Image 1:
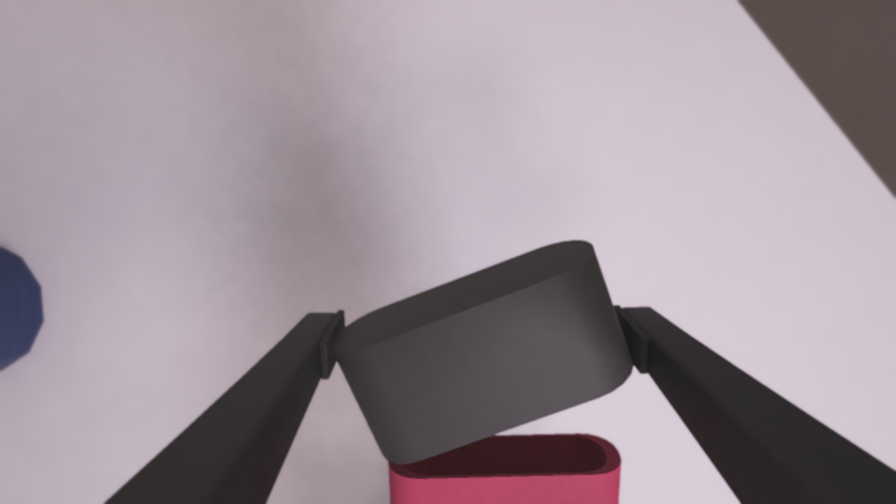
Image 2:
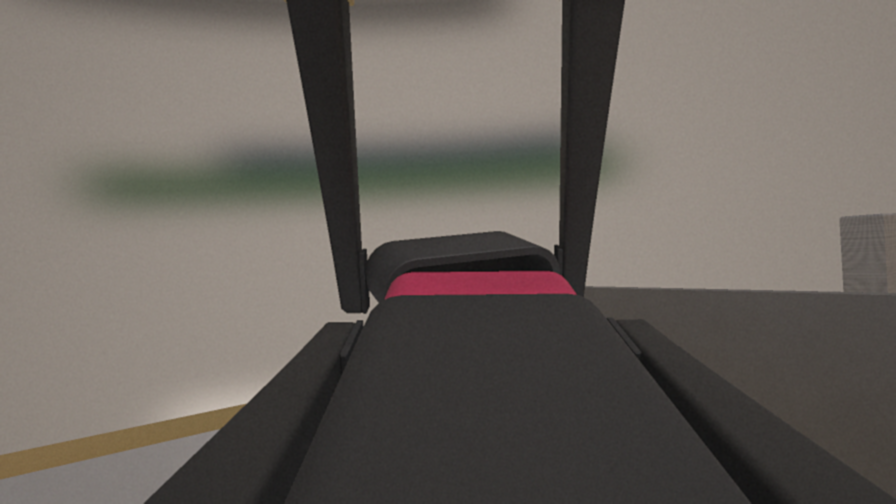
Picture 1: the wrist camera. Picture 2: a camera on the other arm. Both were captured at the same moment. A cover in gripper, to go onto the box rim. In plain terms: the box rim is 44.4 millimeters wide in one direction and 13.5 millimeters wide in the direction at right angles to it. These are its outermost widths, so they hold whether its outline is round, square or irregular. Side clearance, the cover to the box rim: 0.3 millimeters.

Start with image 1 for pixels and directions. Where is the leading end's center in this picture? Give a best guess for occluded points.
[503, 402]
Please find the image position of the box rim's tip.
[503, 454]
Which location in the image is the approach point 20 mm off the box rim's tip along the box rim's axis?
[504, 358]
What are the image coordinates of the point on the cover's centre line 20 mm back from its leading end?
[465, 309]
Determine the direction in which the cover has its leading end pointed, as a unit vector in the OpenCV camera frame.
[0.37, 0.90, 0.23]
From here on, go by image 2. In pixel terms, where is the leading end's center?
[477, 287]
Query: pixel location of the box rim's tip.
[479, 299]
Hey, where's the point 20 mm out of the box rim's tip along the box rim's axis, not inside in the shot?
[476, 276]
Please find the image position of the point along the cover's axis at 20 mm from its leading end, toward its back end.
[450, 268]
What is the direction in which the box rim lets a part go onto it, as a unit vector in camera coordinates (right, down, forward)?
[-0.01, 0.22, -0.97]
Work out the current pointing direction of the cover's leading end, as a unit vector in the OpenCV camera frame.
[0.34, 0.21, -0.92]
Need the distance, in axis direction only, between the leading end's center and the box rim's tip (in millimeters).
10.9 mm
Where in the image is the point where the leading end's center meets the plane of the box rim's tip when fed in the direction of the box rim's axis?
[479, 299]
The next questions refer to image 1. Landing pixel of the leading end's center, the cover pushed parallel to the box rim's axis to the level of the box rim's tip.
[503, 454]
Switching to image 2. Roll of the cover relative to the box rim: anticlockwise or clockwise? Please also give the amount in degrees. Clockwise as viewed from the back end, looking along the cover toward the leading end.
Clockwise, 1°
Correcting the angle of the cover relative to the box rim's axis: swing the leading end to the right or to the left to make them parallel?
Left
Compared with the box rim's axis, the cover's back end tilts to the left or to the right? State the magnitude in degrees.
Left, 20°
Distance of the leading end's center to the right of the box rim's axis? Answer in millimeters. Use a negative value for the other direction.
0.0
